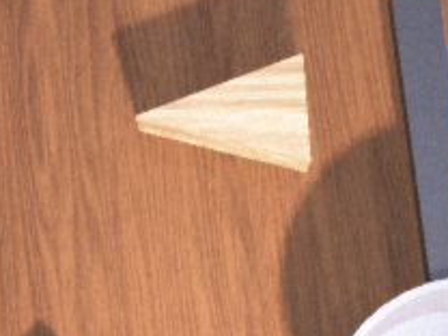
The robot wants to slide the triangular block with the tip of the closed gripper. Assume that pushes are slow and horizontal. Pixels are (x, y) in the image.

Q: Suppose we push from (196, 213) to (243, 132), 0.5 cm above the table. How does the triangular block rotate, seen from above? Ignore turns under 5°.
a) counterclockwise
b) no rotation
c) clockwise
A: b
